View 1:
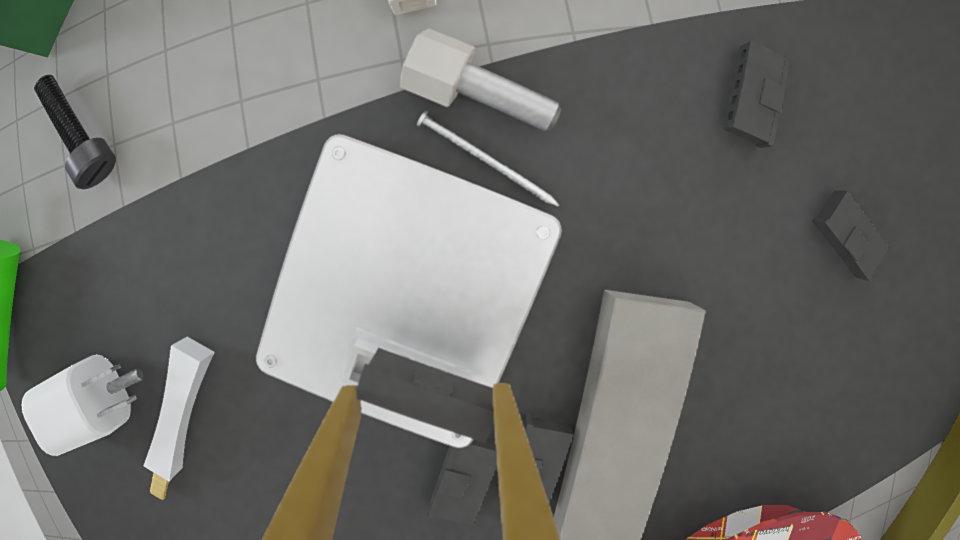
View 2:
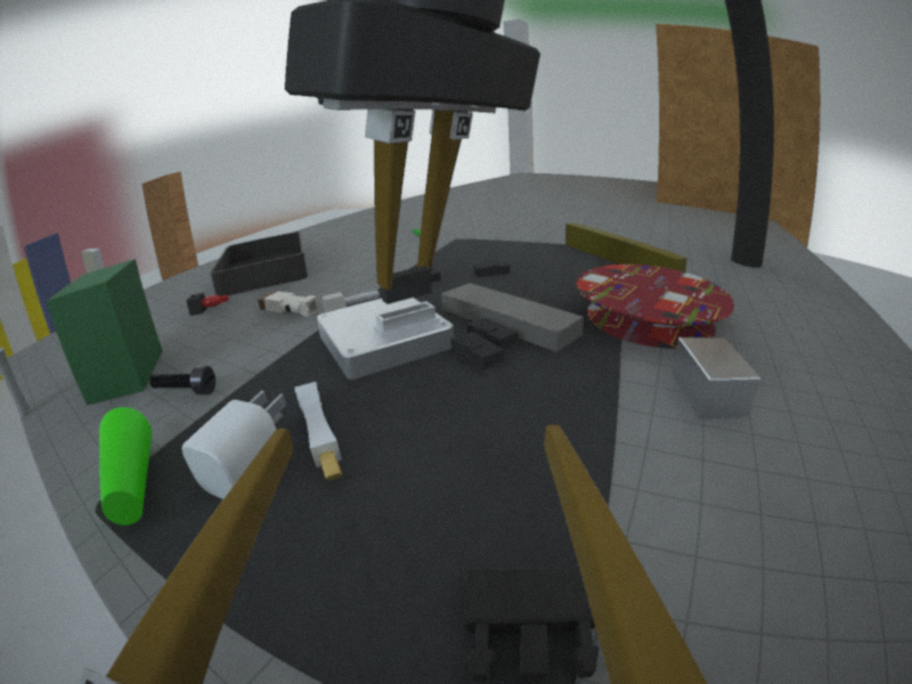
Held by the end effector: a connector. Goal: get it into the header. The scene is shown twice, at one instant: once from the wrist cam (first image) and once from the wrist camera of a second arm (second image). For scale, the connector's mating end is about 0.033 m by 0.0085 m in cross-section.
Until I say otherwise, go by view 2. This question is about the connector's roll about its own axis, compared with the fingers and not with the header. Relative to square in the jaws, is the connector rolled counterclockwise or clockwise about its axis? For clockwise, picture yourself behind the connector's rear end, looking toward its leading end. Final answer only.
clockwise
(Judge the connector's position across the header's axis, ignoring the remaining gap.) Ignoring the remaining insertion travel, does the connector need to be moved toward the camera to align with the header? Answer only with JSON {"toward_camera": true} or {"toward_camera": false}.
{"toward_camera": true}
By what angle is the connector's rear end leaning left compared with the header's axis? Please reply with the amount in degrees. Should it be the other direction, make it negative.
0
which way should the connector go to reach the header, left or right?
left
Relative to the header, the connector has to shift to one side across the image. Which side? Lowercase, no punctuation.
left
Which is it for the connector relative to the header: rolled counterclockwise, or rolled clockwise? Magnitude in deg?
1° counterclockwise
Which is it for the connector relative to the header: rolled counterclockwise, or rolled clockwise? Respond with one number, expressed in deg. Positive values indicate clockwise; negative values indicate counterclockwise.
-1
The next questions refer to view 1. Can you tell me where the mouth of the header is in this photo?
(407, 387)
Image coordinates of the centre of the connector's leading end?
(430, 381)
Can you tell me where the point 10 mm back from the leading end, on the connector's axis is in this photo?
(427, 395)
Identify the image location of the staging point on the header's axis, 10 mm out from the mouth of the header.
(402, 400)
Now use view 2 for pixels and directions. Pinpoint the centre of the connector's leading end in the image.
(407, 297)
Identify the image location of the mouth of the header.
(405, 310)
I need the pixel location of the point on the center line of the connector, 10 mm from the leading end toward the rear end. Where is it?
(405, 282)
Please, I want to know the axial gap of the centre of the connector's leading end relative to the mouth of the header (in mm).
6
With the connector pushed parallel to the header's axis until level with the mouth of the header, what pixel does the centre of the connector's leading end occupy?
(408, 305)
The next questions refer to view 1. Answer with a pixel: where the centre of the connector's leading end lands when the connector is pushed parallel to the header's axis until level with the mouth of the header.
(432, 373)
